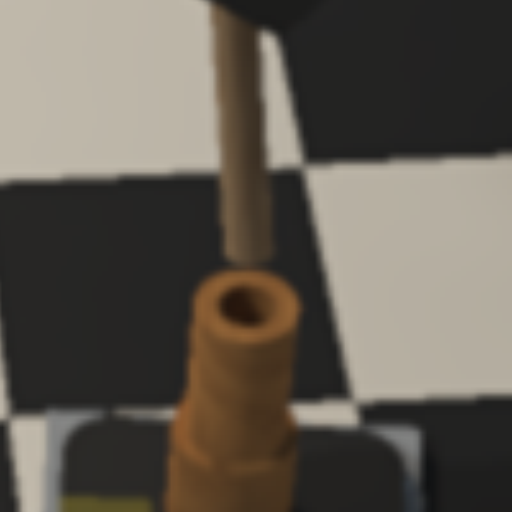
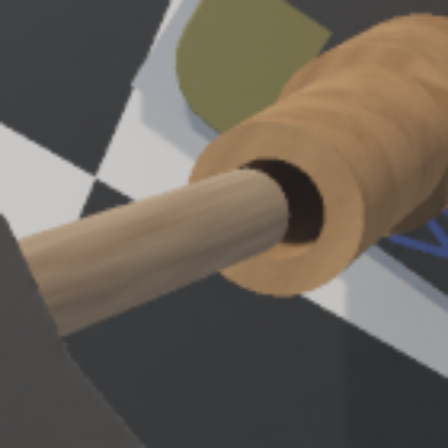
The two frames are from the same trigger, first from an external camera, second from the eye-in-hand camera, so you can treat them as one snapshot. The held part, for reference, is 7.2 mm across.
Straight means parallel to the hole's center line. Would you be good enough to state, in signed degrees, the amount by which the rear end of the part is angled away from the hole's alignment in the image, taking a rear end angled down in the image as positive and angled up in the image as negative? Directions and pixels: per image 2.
-5°
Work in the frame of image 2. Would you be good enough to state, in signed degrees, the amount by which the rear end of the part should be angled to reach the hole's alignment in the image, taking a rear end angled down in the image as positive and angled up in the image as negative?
+5°
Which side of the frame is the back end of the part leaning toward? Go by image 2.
Left
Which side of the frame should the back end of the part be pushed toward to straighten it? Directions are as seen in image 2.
Right
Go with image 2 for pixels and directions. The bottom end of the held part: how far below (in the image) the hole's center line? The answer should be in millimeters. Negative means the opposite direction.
-2.4
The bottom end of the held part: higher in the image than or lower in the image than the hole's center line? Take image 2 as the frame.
Higher
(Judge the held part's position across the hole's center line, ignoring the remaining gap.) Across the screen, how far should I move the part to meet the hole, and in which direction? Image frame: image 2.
1.0 mm to the left
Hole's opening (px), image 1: (246, 306)
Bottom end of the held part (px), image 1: (249, 250)
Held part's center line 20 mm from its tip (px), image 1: (243, 151)
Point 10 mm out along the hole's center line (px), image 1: (251, 259)
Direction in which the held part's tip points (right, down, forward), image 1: [0.11, 0.74, 0.66]
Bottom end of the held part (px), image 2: (246, 211)
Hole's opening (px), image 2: (271, 209)
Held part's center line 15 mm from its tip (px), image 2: (160, 243)
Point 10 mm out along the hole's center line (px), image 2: (229, 239)
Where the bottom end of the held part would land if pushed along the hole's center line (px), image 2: (286, 185)
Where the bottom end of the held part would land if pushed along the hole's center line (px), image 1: (245, 293)
